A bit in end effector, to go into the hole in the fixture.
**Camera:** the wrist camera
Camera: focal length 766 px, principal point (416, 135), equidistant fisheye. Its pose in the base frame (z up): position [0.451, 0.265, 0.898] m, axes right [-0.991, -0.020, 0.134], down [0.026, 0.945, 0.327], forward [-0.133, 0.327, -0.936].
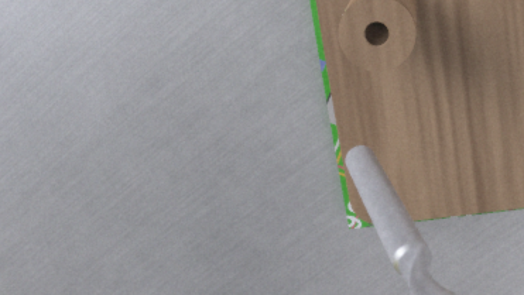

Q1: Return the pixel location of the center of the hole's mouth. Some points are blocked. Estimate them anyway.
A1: (376, 34)
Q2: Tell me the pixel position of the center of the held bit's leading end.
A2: (359, 158)
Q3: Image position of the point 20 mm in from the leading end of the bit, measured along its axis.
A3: (390, 218)
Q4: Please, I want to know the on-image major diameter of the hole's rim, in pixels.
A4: 24 px
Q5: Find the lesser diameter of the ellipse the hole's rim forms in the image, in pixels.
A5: 23 px
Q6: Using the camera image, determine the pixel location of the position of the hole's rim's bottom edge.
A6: (377, 45)
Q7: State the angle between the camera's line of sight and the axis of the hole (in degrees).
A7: 13 degrees
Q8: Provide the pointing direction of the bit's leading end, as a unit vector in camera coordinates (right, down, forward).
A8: [-0.26, -0.34, 0.90]
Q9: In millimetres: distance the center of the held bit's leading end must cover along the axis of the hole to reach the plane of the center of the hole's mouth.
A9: Unclear when looking along the axis: roughly 38 to 55 mm. A look from the side would help.
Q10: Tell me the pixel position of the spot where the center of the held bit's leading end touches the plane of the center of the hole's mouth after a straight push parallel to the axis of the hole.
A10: (375, 77)
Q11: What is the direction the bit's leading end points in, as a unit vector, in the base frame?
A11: [0.13, -0.02, -0.99]
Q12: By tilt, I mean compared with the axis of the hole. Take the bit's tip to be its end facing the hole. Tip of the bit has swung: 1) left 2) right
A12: 1
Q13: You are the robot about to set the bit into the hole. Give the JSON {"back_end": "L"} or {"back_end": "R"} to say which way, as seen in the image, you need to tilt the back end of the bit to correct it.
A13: {"back_end": "L"}
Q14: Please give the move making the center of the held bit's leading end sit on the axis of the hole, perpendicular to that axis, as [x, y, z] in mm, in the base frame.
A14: [-0.3, -8.9, 0.2]
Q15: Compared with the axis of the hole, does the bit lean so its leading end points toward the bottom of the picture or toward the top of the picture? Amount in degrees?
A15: 0 degrees
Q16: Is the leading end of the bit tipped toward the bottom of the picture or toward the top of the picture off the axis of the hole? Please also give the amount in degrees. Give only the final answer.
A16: 0 degrees
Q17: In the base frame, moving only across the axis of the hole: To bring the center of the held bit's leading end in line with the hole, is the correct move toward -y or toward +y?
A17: -y
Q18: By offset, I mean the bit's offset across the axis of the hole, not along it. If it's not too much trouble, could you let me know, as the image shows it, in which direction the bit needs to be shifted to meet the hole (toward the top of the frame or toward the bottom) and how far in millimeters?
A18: Toward the top of the frame, 9 mm
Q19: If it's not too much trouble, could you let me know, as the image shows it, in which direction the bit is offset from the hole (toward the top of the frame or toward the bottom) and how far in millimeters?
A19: Toward the bottom of the frame, 9 mm
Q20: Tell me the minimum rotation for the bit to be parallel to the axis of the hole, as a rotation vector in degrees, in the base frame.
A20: [0, 15, 0]
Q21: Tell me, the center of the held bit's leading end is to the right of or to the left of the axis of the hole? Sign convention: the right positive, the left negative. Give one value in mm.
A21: -1
